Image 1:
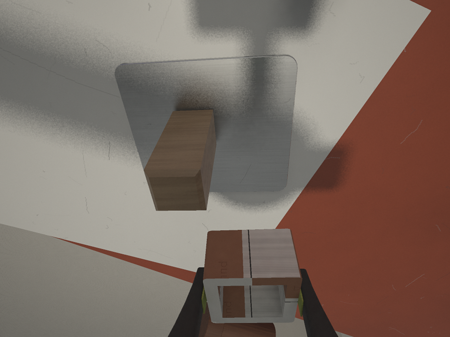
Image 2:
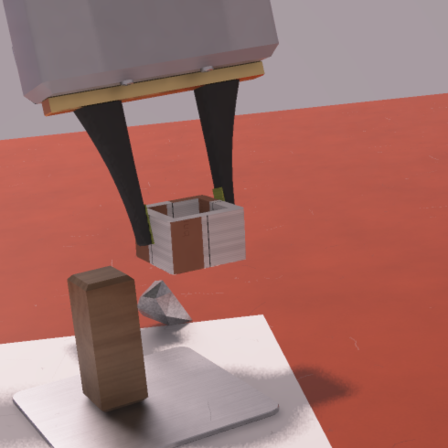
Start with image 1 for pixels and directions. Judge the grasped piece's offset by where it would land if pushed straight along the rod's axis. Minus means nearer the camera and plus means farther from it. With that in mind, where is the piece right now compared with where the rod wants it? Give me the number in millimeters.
+22.9 mm
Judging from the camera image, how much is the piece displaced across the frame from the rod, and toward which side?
32.4 mm toward the right
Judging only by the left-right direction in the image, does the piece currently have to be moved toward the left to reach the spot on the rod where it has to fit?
Yes
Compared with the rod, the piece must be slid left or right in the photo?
Left
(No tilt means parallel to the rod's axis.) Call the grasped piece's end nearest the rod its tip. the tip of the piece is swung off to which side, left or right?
left
